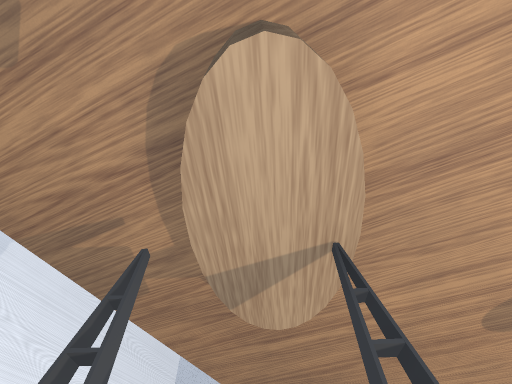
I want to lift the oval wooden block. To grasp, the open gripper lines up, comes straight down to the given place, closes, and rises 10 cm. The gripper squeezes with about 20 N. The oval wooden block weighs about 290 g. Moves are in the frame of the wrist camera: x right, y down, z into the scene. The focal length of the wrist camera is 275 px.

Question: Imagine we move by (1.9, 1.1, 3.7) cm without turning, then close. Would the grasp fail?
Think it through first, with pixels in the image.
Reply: Open fingertips: (200, 256) and (345, 251)
Their height above the table: 1.5 cm
Way in: clear.
The fingers overlap it by 2.2 cm from their tips.
Width at the pads: 8.1 cm
Once gripped, the pads press on it about 10° from head-on.
Weight: about 290 g
Center of mass: (272, 215), 3.7 cm horizontally from the middle of where it's gripped
The pads can hold that.
Answer: No
